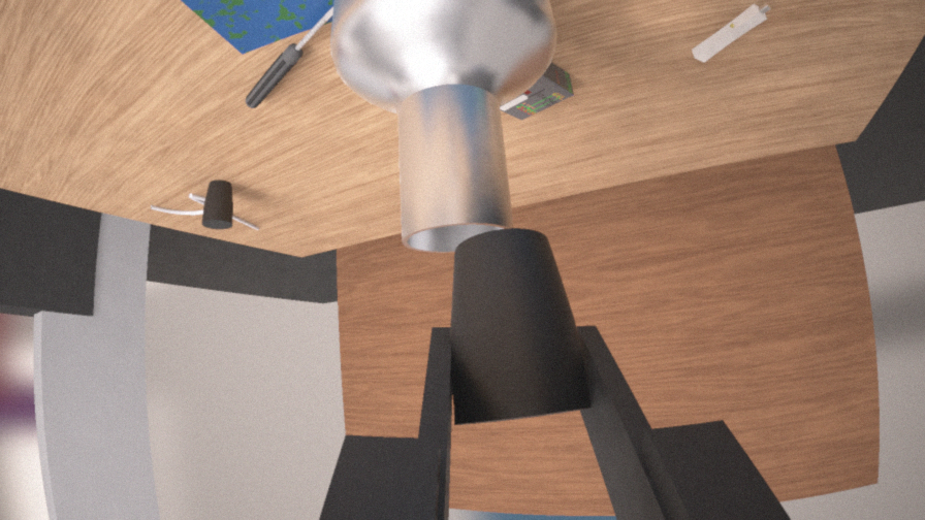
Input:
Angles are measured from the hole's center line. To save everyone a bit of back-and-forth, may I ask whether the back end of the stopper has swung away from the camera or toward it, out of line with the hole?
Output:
Toward

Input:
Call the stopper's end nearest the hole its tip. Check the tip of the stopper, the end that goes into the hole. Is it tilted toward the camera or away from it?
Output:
Away from it

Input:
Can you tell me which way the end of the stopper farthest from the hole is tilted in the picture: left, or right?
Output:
Right

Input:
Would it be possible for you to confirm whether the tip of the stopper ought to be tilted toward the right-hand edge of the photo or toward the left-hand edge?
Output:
It ought to be tilted toward the right-hand edge.

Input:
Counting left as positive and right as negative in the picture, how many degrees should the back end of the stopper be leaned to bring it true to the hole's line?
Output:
2°

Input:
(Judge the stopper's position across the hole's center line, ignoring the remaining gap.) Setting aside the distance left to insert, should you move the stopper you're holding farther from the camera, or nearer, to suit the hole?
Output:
Farther

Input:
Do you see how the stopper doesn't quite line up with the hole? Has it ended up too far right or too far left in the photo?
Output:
It's ended up too far right.
